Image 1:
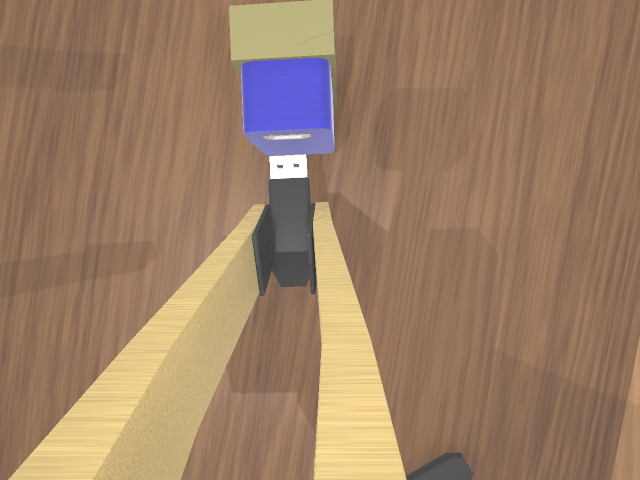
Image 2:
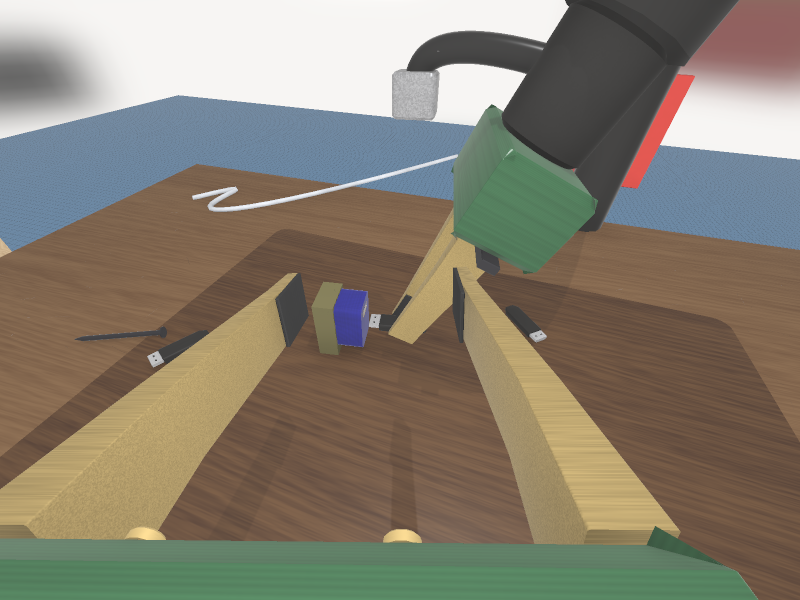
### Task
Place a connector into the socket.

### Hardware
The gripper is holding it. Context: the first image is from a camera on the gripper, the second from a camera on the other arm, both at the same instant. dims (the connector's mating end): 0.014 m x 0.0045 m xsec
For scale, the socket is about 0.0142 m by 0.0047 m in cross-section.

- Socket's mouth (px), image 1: (287, 137)
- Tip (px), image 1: (288, 155)
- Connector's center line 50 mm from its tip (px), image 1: (294, 285)
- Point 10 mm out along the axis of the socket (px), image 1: (288, 165)
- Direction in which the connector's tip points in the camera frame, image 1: [-0.04, -1.00, -0.03]
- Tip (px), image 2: (370, 321)
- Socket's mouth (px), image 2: (364, 310)
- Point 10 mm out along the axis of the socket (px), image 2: (376, 311)
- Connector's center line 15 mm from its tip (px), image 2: (386, 322)
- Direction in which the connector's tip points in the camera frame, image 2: [-0.99, -0.10, 0.06]
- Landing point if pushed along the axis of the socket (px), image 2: (364, 320)
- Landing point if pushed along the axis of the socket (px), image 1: (288, 143)

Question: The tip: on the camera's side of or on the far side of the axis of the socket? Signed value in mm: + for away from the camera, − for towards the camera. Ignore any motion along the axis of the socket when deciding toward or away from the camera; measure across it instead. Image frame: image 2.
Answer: 7

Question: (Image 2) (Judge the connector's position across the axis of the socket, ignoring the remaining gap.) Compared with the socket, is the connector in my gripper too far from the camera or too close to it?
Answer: It's too far from the camera.

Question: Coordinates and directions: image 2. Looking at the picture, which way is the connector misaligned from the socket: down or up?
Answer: Down

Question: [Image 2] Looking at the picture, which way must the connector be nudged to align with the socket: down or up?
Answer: Up
